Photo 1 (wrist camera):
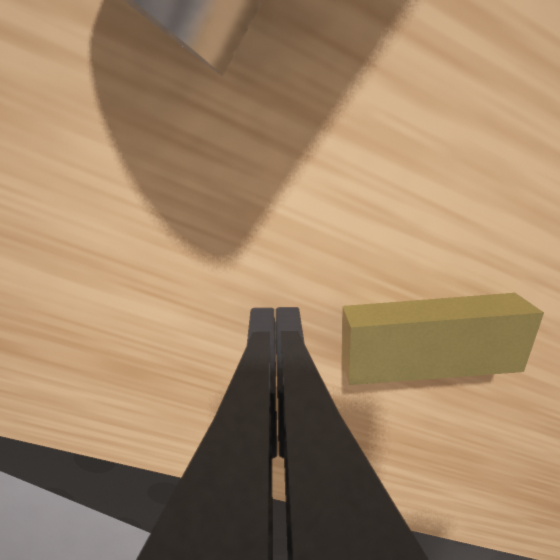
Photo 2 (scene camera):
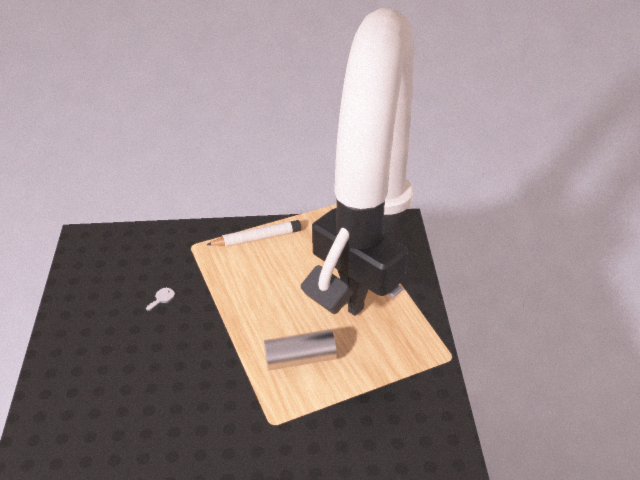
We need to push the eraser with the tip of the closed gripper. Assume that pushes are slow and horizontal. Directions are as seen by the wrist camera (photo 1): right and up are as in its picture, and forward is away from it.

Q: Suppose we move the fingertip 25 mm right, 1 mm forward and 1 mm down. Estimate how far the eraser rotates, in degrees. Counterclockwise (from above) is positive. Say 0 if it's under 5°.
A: 0
